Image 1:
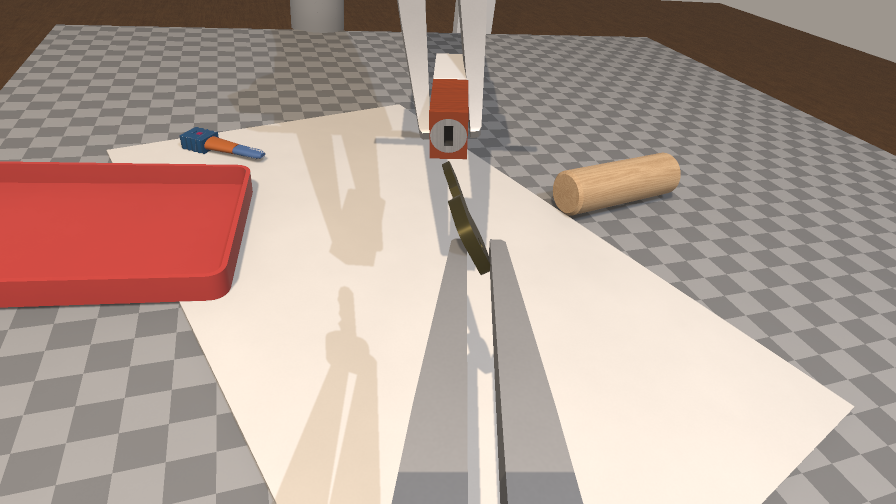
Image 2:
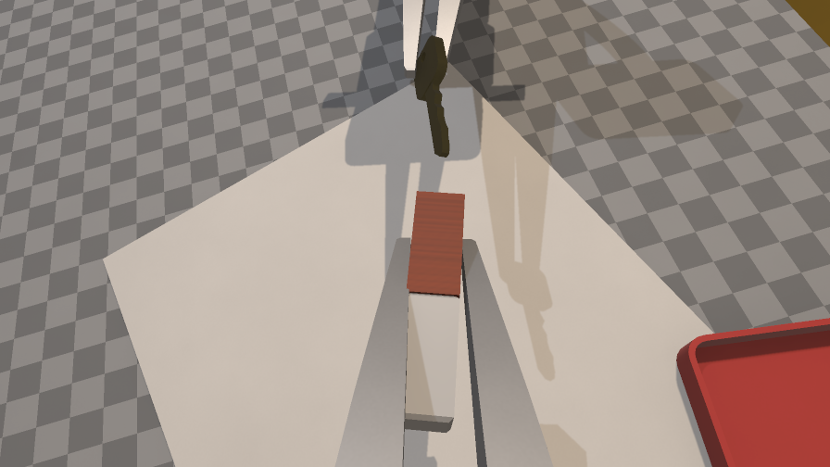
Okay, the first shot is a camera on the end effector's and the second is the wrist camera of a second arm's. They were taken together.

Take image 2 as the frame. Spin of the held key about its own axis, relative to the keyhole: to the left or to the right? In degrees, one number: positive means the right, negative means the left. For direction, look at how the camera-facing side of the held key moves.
24
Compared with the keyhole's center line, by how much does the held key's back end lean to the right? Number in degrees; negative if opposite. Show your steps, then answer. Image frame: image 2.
Tip at (444, 155)
30 mm back along its center line: (432, 87)
If it were straight, that would be at (449, 86)
The difference has a component of 16.7 px to the left
At about 2.86 px/mm, that's 16.7 / 2.86 = 5.8 mm
Its back end leans asin(5.8 / 30) = 11° that way, so its tip points to the right
Answer: -11
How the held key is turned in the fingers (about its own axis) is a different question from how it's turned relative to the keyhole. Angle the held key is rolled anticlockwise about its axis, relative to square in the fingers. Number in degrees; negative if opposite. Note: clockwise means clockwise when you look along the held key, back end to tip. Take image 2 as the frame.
24
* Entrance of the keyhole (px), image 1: (448, 136)
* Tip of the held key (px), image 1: (446, 165)
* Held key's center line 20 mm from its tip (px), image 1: (458, 197)
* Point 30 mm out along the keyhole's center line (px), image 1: (446, 179)
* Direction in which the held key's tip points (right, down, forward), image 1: [-0.17, -0.62, 0.77]
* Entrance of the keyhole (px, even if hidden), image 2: (440, 209)
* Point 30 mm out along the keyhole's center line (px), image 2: (445, 132)
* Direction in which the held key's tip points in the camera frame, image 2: [0.11, 0.87, -0.49]
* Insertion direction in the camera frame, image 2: [-0.09, 0.87, -0.48]
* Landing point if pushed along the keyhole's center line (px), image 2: (440, 209)
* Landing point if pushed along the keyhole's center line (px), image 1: (448, 136)
